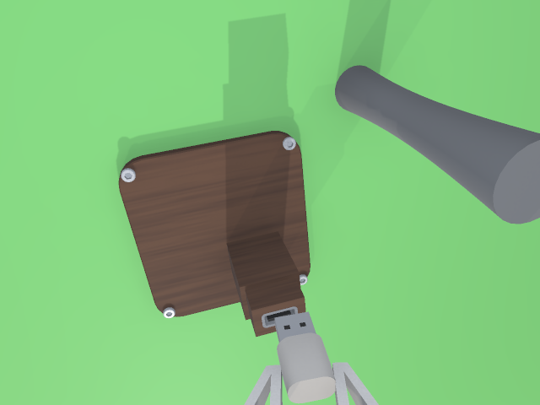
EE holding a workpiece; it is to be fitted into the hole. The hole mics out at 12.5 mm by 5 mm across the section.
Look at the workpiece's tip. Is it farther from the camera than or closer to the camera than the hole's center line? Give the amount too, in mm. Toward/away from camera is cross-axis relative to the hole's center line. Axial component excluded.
16 mm closer
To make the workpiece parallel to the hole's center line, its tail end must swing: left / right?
Right
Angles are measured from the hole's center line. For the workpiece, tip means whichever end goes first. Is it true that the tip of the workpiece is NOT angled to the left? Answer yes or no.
yes
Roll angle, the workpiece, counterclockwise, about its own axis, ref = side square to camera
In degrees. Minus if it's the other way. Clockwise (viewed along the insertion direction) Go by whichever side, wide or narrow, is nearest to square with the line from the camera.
-8
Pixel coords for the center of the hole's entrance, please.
[280, 317]
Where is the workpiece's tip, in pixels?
[291, 319]
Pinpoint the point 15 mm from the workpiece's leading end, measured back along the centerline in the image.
[301, 352]
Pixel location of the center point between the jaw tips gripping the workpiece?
[306, 368]
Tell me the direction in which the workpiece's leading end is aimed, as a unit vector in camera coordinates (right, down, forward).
[-0.15, -0.47, 0.87]
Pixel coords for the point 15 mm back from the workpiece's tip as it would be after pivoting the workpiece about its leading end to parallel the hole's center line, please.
[305, 351]
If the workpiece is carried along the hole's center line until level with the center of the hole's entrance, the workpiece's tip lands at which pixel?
[277, 285]
